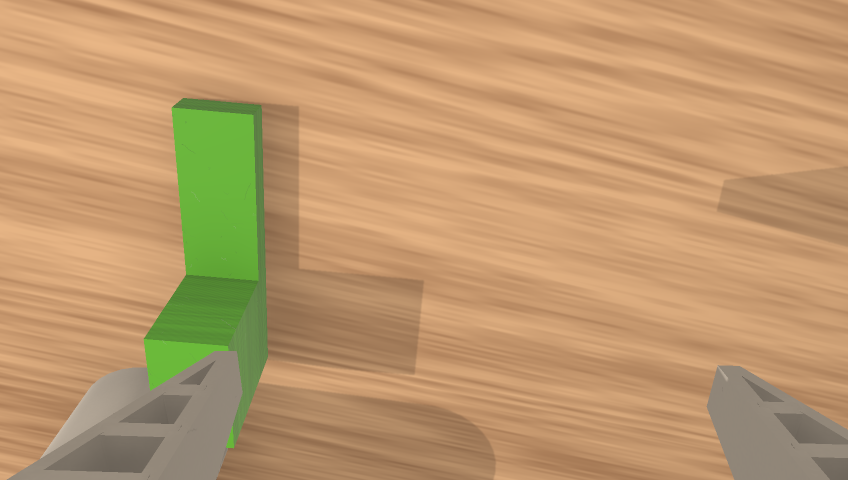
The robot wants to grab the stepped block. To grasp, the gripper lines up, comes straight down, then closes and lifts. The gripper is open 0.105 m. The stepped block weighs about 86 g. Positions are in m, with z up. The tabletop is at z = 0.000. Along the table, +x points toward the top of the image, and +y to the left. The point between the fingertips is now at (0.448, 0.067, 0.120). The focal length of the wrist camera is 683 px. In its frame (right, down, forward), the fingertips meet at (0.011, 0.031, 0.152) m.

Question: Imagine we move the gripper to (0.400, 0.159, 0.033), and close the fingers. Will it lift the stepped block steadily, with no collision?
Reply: Yes.

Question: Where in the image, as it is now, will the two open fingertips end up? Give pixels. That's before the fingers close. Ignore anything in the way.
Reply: (72, 323) and (353, 331)

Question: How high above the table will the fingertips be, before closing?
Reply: 0.033 m
